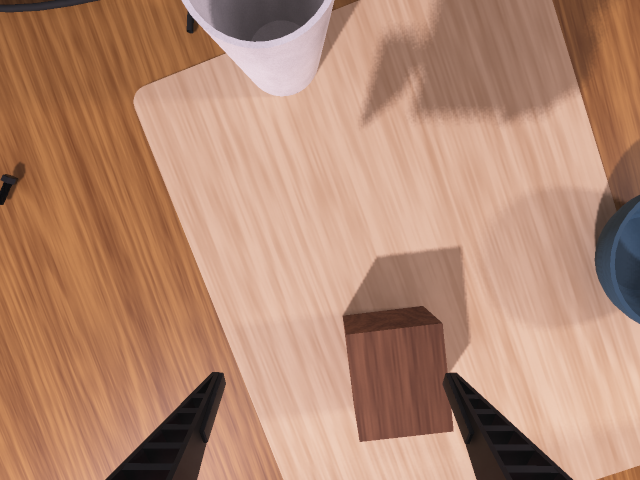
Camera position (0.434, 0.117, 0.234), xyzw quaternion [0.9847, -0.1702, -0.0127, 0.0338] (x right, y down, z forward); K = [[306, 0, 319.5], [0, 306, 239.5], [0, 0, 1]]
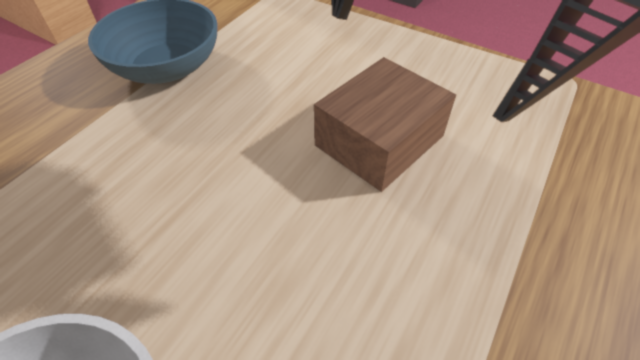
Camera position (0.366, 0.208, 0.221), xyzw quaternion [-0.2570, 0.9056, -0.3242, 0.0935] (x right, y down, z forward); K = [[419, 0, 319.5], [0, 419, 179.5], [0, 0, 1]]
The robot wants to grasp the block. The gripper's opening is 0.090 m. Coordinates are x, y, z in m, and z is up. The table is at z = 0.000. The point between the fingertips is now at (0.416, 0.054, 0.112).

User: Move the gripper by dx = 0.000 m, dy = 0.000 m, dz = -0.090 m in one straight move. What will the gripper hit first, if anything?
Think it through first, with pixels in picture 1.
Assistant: Path of the gripper's tip: (333, 377) to (329, 311)
Height above the table: 0.112 m to 0.023 m
After 0.075 m, a finger hits the block at (408, 327).
Answer: The block
